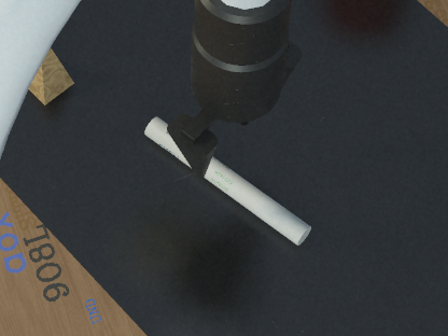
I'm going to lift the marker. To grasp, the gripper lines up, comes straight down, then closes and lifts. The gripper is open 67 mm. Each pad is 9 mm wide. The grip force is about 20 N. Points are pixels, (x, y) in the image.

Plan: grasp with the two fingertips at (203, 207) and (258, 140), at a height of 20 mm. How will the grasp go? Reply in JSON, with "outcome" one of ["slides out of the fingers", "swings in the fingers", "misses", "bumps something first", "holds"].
{"outcome": "misses"}
